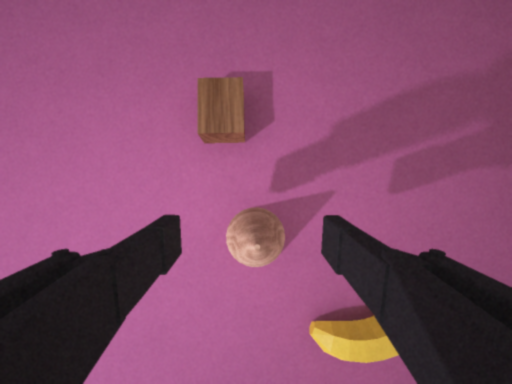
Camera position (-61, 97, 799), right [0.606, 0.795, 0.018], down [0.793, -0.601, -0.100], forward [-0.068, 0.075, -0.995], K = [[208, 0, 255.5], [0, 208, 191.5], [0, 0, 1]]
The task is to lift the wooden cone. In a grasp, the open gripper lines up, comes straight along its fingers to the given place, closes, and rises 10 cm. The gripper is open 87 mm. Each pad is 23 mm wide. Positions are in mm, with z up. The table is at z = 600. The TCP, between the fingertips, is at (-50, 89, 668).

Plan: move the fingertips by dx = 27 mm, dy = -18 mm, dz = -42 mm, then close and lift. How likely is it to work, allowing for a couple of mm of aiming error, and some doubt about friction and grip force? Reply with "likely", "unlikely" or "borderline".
unlikely

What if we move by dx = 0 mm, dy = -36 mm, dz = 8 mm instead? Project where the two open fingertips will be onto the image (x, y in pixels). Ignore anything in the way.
(123, 275) and (278, 275)

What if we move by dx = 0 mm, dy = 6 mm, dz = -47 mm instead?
(205, 224) and (308, 225)

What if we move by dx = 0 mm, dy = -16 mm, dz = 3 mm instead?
(156, 252) and (302, 252)

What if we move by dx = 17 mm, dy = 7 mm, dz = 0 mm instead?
(206, 249) and (347, 249)
